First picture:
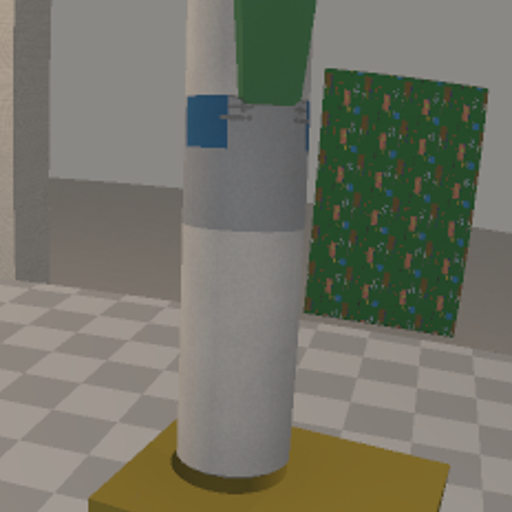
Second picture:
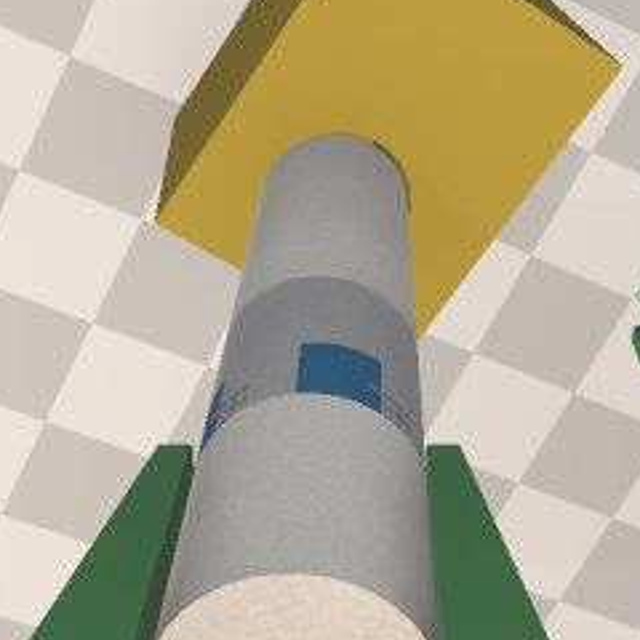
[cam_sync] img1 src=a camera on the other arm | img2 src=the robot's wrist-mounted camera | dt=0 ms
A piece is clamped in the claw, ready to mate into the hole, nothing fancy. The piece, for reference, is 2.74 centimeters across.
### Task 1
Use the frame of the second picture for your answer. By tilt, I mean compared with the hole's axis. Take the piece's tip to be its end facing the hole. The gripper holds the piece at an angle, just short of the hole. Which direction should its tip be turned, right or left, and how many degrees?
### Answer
Left, 6 degrees
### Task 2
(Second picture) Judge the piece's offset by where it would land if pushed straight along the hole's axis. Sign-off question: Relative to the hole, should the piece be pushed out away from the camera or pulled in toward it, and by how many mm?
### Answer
Out away from the camera, 1 mm
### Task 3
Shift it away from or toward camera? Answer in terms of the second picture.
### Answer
Away
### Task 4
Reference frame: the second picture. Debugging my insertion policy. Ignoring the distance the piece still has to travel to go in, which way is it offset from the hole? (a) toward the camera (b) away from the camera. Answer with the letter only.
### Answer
a
